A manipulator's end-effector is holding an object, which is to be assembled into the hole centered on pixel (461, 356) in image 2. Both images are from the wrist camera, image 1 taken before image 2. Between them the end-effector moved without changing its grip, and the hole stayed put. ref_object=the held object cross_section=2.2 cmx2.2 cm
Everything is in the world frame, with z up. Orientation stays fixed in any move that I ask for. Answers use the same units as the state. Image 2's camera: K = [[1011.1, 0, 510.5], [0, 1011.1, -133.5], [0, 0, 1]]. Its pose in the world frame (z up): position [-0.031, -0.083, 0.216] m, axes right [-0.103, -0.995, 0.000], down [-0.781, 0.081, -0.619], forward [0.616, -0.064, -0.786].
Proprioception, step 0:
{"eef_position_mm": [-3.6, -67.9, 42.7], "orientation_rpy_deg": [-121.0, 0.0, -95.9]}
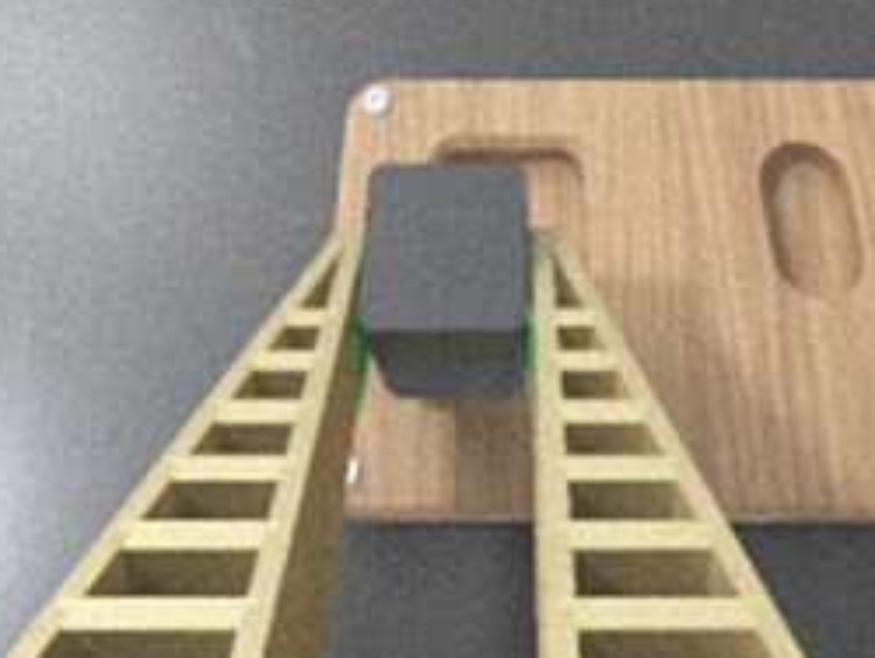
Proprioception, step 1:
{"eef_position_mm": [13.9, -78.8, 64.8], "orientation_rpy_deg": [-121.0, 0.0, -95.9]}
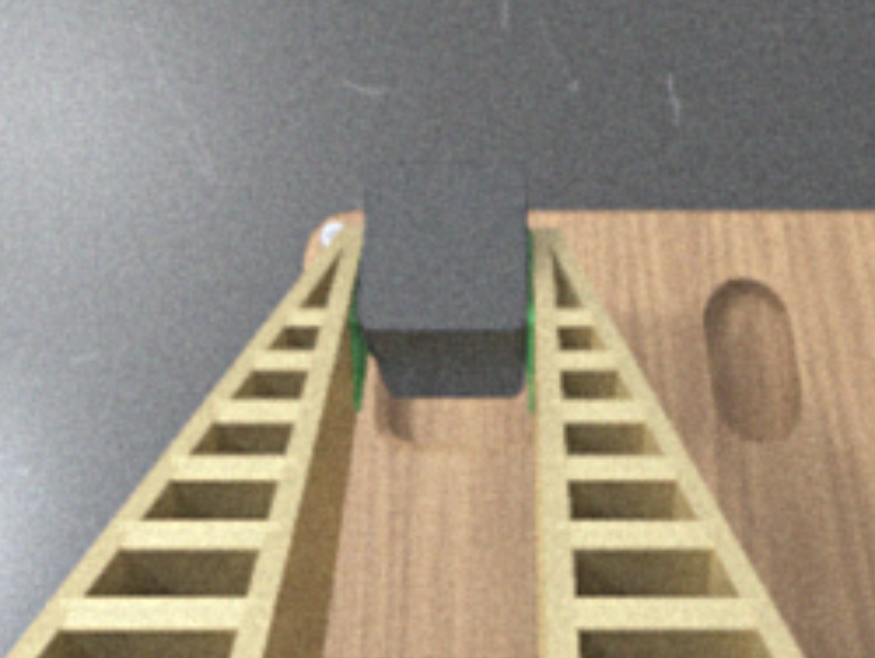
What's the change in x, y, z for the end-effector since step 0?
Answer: [17.5, -10.9, 22.1]
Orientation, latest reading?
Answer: [-121.0, 0.0, -95.9]
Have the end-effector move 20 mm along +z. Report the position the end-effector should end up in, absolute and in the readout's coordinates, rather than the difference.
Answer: [13.9, -78.8, 84.8]
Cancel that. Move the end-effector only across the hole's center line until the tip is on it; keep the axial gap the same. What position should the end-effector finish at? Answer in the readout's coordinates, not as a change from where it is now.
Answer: [15.3, -78.5, 64.8]
